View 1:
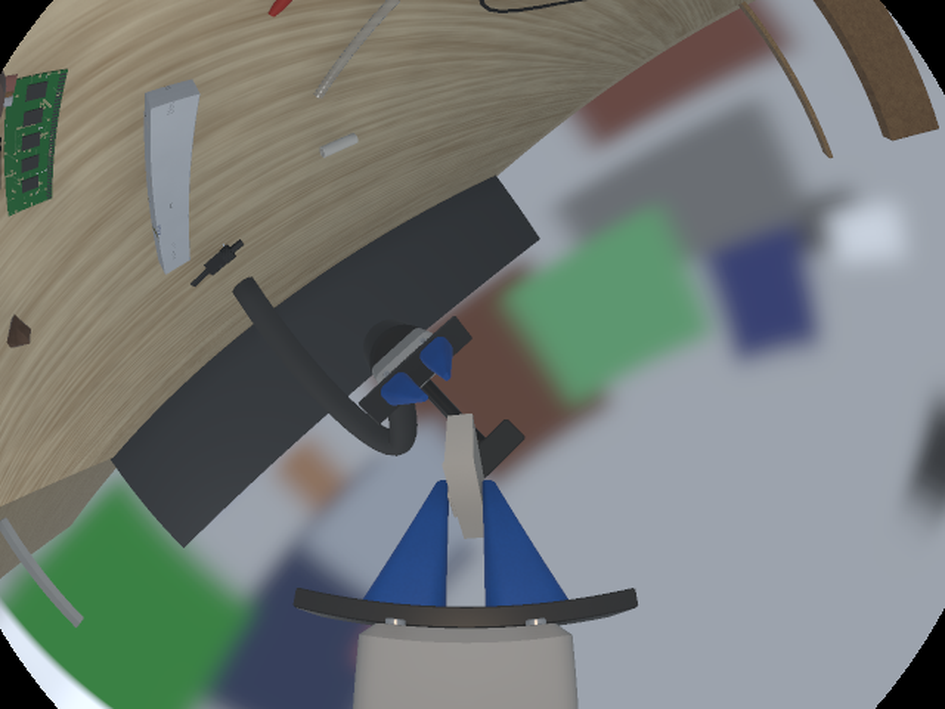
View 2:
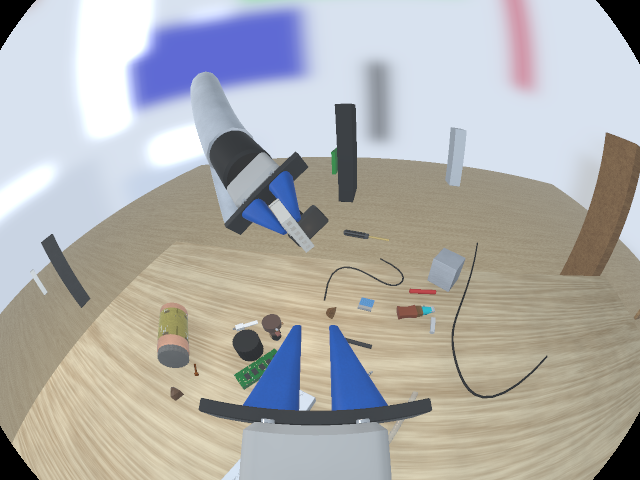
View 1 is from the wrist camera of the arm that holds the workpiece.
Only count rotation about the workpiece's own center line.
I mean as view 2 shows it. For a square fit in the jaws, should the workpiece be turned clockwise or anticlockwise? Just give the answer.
anticlockwise
